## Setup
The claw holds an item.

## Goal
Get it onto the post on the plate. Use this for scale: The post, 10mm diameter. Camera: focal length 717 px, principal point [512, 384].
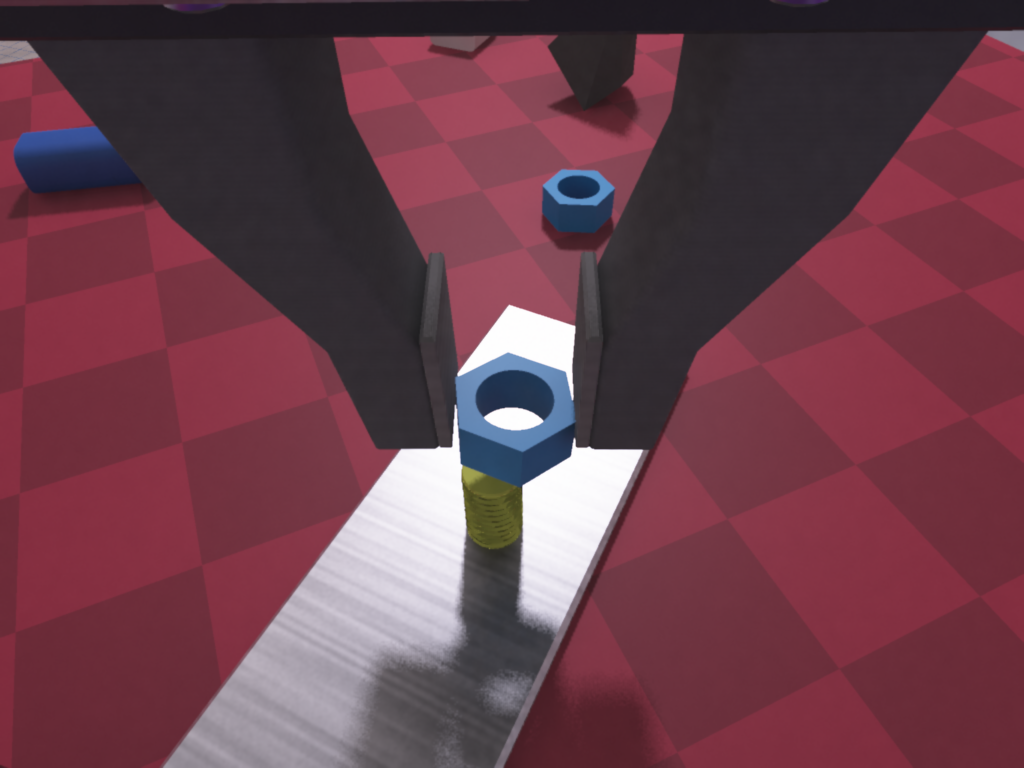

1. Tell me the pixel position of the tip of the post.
[491, 469]
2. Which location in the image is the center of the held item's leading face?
[512, 436]
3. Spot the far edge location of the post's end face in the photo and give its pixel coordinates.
[491, 445]
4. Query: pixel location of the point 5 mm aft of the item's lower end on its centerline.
[513, 414]
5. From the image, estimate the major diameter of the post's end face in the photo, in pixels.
62 px
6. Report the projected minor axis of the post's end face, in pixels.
50 px
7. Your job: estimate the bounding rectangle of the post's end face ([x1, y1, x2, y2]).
[461, 445, 522, 495]
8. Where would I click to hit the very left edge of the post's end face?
[460, 470]
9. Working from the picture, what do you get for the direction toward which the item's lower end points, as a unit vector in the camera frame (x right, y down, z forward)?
[-0.04, 0.67, 0.74]
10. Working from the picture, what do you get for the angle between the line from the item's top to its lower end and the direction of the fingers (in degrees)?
7 degrees
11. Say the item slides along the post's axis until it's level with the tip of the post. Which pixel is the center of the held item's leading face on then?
[513, 467]
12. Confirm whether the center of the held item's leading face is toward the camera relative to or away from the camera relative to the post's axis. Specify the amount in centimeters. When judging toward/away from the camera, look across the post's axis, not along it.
away, 0.03 cm
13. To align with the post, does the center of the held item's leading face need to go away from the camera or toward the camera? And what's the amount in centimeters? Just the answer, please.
toward, 0.03 cm
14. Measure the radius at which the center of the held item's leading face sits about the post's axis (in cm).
0.33 cm
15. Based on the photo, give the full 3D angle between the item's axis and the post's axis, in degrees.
3 degrees
